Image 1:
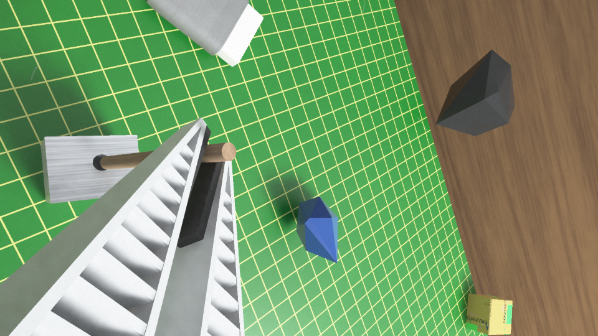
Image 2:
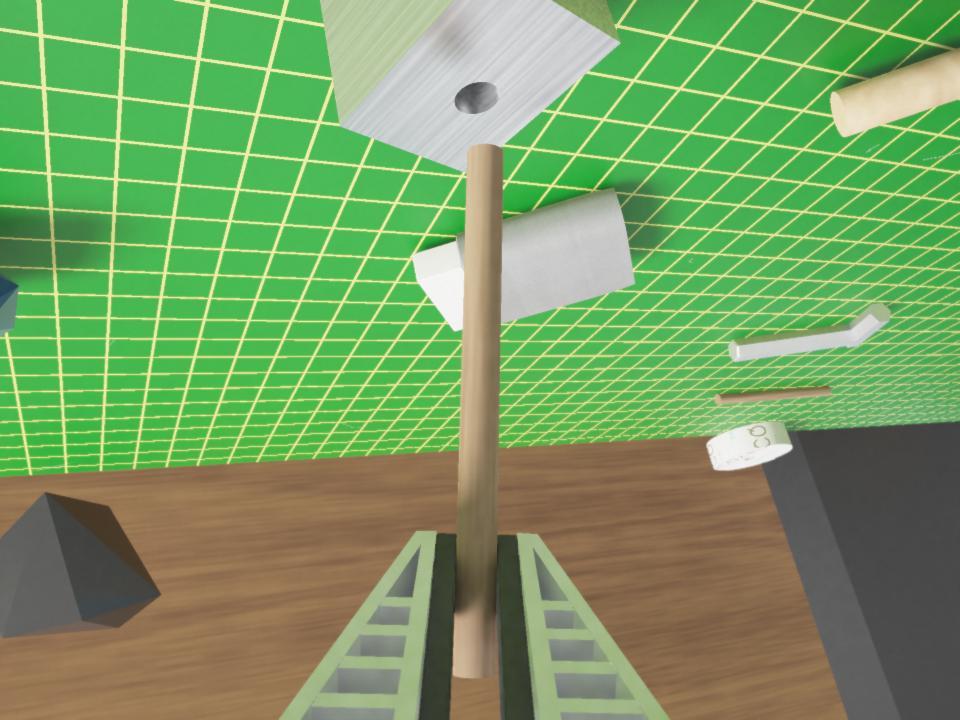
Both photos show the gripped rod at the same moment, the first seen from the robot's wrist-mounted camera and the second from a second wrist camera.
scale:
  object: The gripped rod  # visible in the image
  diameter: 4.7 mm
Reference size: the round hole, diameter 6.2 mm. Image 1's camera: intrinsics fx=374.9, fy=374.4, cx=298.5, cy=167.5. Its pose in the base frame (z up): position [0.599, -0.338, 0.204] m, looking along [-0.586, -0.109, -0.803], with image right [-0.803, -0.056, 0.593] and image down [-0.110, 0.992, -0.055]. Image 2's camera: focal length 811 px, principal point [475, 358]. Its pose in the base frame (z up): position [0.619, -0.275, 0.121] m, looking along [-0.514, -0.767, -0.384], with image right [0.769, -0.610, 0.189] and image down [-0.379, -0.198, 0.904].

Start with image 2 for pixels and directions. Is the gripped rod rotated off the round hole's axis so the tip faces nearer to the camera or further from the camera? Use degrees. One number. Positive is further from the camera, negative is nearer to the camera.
-9

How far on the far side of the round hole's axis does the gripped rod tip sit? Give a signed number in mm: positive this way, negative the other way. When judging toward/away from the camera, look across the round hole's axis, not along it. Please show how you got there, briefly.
Tip at [485, 152], round hole at [476, 98]
Gap along the axis ≈ 9.1 mm
Pushed straight in, it lands at [472, 97]
Its miss has a component of 2.2 px nearer to the camera
Scale that way ≈ 5.03 px/mm
Offset = 2.2 / 5.03 = 0.4 mm
=> -0.4

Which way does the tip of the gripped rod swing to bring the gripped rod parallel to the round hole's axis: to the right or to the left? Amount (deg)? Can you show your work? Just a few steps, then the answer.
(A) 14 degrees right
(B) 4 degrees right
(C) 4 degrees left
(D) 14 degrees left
Tip at [485, 152]
50 mm back along its center line: [476, 549]
If it were straight, that would be at [577, 534]
The difference has a component of 105.9 px to the left
At about 9.02 px/mm, that's 105.9 / 9.02 = 11.7 mm
Its tail end leans asin(11.7 / 50) = 14° that way, so its tip points to the right
=> D
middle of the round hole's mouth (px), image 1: [102, 162]
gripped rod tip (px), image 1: [107, 162]
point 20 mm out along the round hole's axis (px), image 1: [112, 158]
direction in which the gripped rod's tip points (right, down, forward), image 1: [-0.79, 0.04, 0.61]
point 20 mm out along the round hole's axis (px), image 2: [507, 223]
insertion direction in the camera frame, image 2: [-0.19, -0.90, 0.38]
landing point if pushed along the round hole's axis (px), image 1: [102, 164]
